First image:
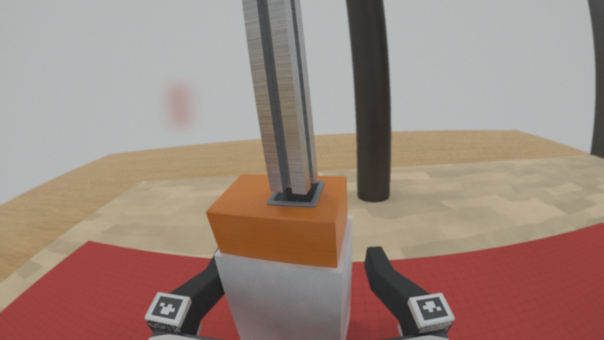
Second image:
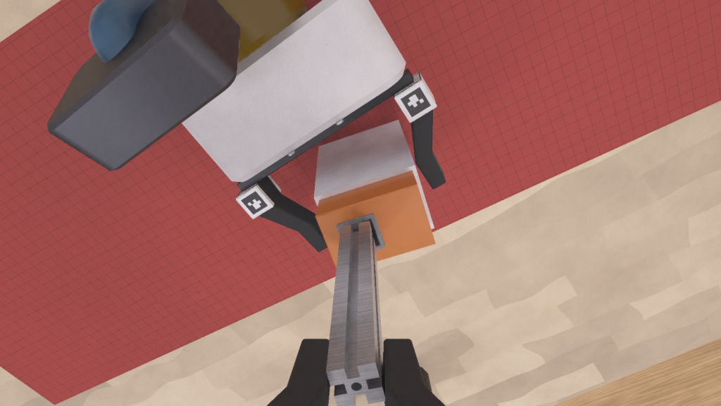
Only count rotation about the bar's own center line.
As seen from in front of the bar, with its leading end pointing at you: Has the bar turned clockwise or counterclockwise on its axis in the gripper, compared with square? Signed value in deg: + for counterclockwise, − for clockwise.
-13.2
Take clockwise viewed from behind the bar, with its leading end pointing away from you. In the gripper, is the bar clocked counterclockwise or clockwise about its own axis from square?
Counterclockwise
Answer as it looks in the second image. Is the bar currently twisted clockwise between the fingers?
No
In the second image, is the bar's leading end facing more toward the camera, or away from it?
Away
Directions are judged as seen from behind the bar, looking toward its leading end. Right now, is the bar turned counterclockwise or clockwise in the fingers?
Counterclockwise
